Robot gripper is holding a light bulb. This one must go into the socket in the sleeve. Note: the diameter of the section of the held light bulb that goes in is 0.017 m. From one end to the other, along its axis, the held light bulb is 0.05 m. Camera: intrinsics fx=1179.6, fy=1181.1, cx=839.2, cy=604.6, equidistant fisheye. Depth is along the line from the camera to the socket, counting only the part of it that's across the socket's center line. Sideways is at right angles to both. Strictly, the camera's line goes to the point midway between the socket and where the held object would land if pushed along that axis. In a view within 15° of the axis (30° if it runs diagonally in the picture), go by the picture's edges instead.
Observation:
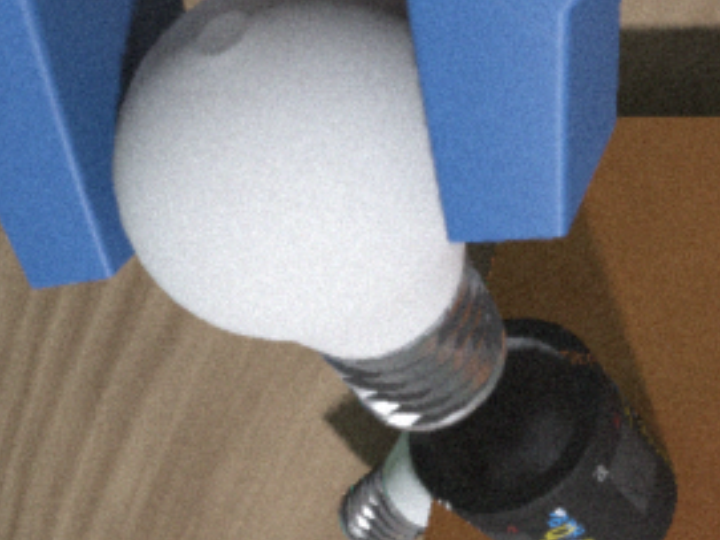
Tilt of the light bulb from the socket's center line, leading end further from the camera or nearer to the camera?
Further
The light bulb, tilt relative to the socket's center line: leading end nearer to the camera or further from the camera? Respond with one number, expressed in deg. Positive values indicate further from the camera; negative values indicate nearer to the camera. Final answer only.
+4
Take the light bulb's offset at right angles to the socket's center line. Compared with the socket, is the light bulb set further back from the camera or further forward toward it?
Further back
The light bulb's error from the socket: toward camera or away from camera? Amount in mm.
Away from camera, 3.6 mm.
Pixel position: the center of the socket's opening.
(501, 413)
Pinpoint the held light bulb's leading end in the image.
(431, 359)
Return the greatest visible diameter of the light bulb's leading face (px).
151 px
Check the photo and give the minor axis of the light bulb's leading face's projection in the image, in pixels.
123 px
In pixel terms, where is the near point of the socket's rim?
(553, 462)
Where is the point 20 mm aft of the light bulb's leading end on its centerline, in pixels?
(363, 256)
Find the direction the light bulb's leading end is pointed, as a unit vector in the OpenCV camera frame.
[0.00, 0.27, 0.96]
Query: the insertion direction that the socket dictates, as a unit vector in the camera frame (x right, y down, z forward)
[0.13, 0.22, 0.97]
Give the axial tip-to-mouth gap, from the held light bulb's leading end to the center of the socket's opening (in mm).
11.4 mm
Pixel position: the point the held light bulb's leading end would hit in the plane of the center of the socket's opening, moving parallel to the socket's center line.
(475, 401)
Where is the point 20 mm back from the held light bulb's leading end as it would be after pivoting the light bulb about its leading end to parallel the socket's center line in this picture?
(335, 268)
